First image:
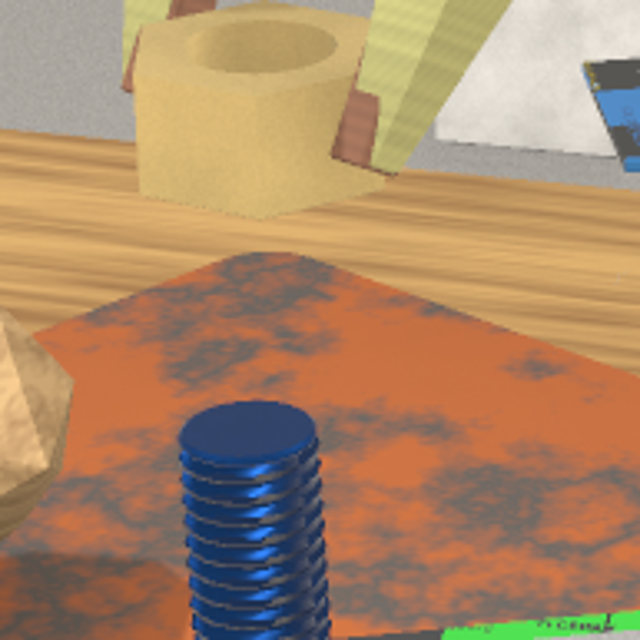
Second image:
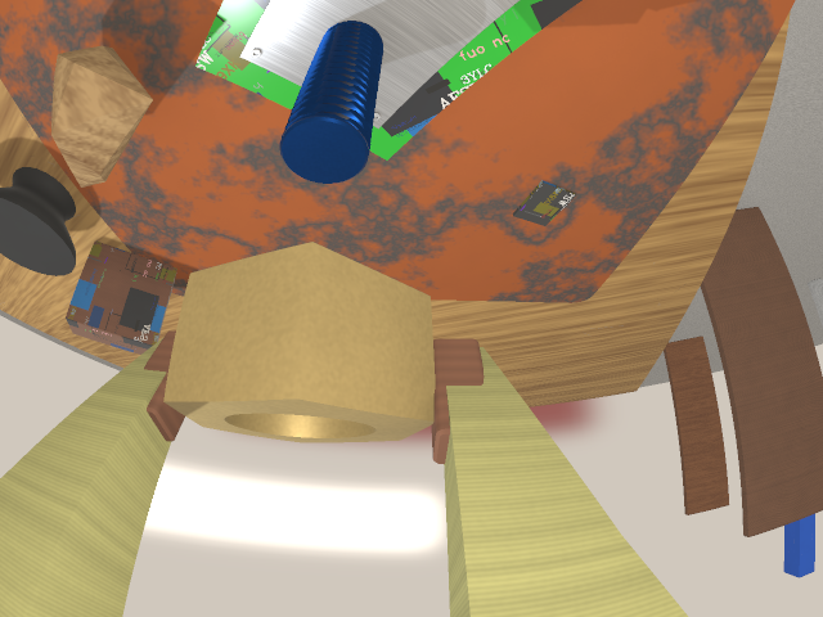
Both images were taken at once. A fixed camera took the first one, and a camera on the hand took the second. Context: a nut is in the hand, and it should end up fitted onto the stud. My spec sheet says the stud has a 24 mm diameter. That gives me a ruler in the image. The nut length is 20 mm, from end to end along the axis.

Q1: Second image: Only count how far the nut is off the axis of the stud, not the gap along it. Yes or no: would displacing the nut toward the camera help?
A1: No
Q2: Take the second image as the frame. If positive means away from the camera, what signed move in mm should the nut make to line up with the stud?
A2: +5 mm
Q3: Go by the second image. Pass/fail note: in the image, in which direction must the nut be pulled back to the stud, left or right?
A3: Left
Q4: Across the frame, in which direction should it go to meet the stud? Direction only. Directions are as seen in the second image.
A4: left
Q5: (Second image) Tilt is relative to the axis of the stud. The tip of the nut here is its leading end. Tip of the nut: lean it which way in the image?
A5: Right
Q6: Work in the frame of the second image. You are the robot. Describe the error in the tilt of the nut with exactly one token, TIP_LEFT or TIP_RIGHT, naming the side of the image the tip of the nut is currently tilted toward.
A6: TIP_LEFT
